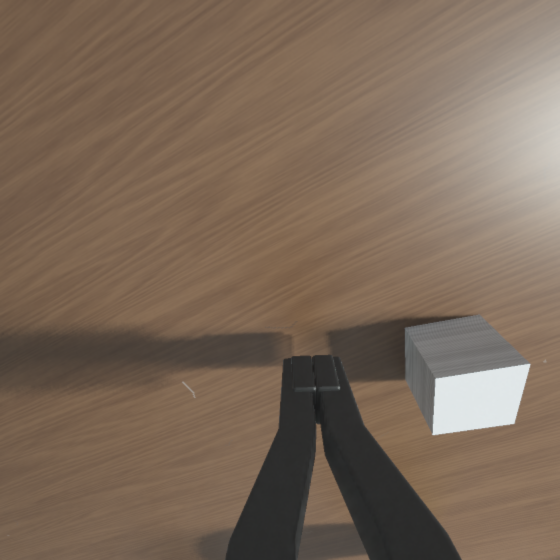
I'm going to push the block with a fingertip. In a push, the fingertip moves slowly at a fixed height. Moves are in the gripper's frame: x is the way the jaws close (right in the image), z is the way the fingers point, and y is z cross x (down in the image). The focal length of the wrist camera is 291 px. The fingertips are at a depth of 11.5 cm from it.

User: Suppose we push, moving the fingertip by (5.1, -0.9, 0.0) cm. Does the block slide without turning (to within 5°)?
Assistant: No.
